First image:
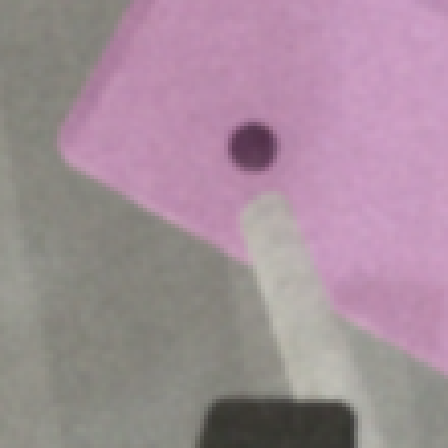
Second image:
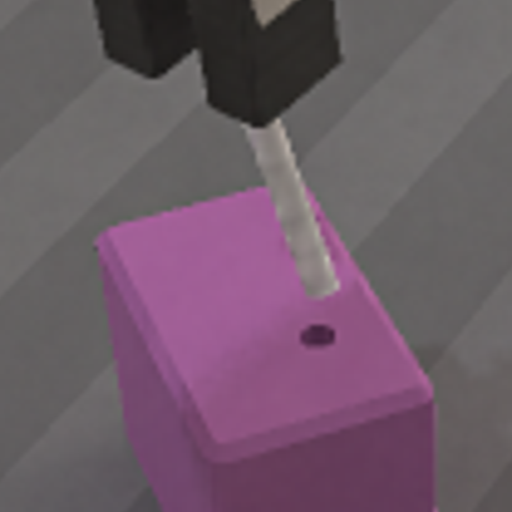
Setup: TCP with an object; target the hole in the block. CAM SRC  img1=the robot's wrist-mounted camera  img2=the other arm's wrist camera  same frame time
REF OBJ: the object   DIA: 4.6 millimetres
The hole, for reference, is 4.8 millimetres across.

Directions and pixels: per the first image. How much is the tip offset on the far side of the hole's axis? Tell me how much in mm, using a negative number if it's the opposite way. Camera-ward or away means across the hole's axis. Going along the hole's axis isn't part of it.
+3.2
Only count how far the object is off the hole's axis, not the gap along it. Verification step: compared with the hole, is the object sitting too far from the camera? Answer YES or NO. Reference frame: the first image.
YES
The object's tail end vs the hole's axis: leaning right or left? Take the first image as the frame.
Right
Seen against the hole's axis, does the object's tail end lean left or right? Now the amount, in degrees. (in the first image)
Right, 20°
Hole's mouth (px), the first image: [253, 147]
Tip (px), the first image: [266, 218]
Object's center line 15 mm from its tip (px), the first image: [309, 335]
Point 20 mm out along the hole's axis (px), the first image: [212, 295]
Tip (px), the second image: [322, 290]
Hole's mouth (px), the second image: [317, 336]
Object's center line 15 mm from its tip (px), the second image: [287, 192]
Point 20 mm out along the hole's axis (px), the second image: [309, 220]
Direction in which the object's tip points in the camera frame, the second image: [0.28, 0.81, 0.51]
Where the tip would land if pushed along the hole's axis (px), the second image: [324, 316]
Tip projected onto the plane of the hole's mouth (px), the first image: [274, 186]
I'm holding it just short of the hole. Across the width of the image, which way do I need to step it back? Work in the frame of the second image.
To the left.
